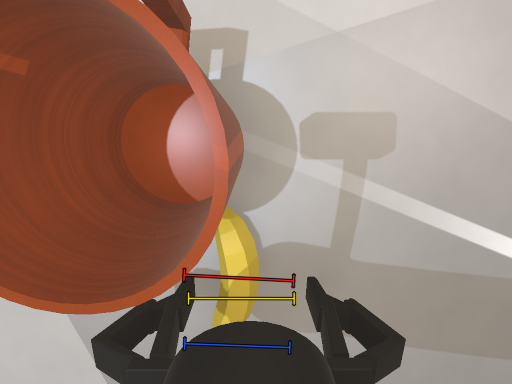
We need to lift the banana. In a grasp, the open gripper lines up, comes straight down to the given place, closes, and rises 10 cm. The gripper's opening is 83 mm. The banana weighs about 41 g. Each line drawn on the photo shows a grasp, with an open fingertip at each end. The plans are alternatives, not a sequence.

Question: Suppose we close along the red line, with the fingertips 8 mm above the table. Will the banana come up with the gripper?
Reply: Yes.

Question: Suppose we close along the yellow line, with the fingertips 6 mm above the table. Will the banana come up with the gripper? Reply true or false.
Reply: true

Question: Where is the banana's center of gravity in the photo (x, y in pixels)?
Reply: [235, 279]
